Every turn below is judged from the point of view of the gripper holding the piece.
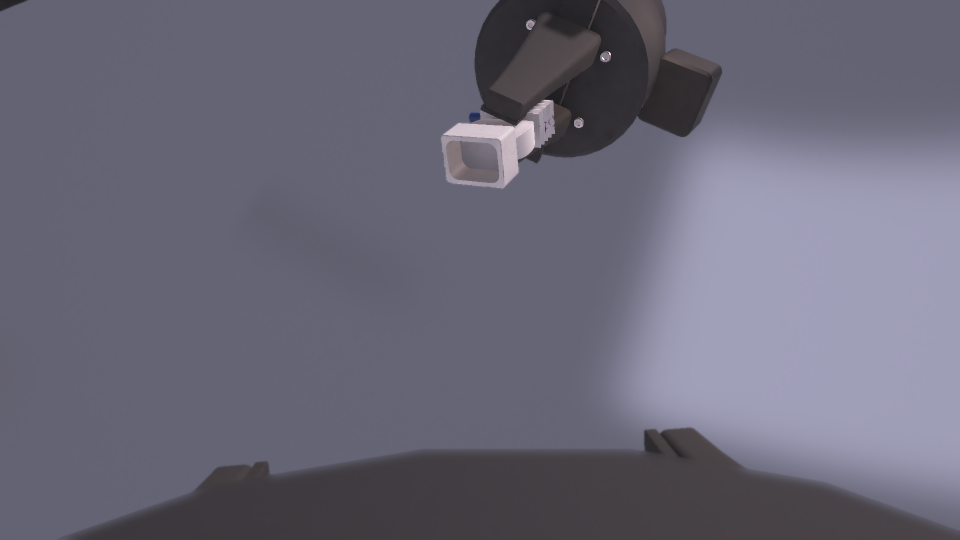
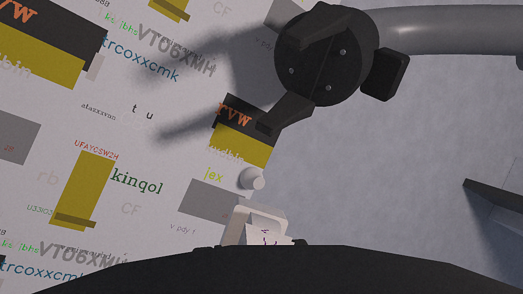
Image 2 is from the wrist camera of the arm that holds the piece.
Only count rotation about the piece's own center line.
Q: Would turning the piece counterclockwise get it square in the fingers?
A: yes

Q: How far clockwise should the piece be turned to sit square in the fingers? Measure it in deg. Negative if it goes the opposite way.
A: -23
